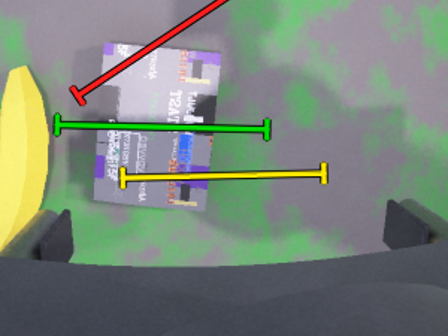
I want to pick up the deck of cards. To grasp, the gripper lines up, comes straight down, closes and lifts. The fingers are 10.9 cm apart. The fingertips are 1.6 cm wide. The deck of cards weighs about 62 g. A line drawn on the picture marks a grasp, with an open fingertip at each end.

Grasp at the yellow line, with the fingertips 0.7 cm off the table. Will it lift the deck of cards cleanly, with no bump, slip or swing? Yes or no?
No
